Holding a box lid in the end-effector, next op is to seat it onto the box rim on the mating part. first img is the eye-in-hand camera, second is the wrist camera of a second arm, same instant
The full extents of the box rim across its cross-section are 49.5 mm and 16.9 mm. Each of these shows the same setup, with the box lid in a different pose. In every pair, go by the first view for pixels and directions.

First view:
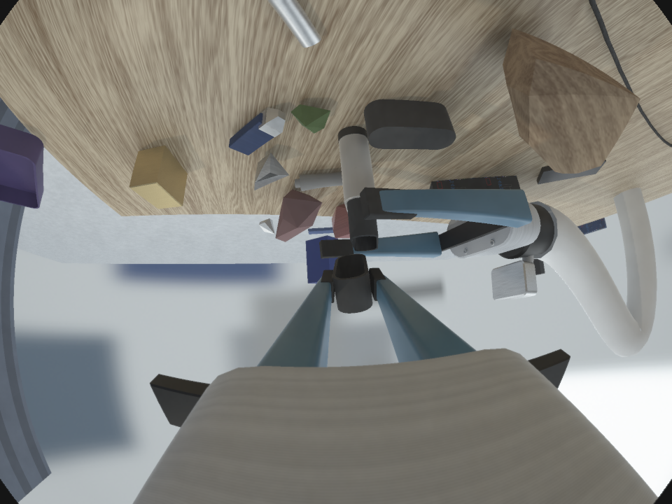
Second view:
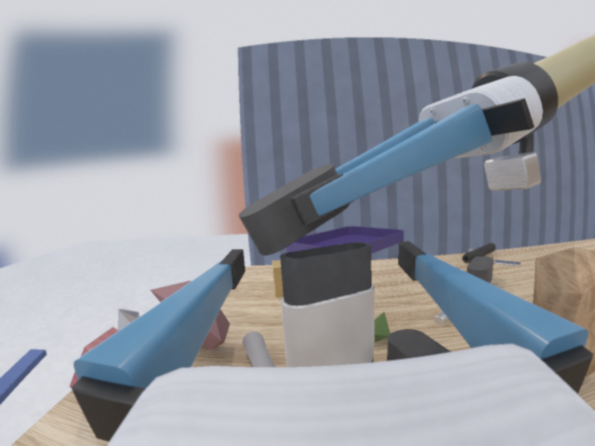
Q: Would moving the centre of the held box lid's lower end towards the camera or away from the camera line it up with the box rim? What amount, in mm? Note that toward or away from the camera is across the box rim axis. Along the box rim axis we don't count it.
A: Towards, 7 mm
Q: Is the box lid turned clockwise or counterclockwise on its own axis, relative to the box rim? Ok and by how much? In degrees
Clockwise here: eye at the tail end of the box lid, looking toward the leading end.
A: Clockwise, 3°
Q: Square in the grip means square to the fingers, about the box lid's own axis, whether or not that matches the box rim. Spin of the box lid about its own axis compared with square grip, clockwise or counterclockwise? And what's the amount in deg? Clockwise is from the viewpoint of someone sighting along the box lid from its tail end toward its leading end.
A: Counterclockwise, 3°
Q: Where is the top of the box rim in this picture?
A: (365, 244)

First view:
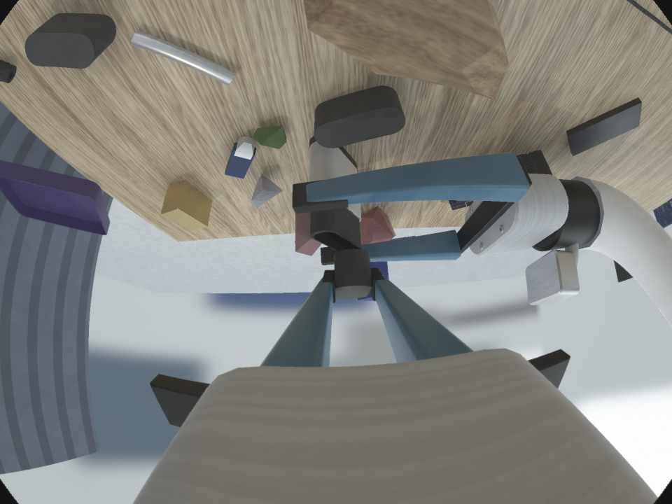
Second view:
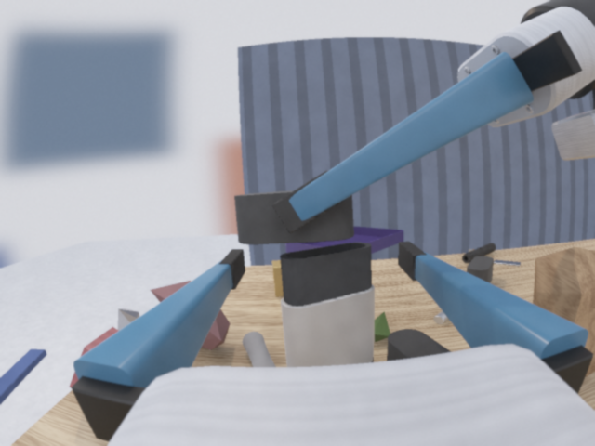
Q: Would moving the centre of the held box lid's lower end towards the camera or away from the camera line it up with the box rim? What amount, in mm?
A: Towards, 15 mm
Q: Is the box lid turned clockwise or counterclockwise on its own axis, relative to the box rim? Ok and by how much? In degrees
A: Clockwise, 28°
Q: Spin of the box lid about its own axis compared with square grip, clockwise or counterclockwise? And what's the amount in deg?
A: 0°
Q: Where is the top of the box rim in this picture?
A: (338, 243)
